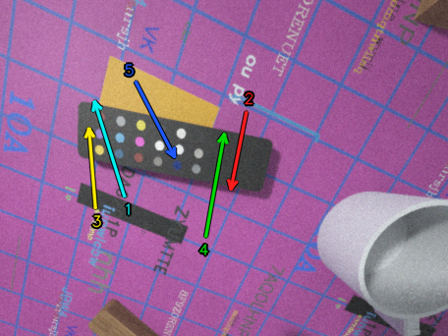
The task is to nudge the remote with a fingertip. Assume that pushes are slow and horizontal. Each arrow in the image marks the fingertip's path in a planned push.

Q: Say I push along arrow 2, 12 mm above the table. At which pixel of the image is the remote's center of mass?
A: (176, 149)

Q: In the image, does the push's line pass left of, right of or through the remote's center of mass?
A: Right of it

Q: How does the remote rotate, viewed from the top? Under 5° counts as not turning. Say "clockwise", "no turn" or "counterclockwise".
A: clockwise
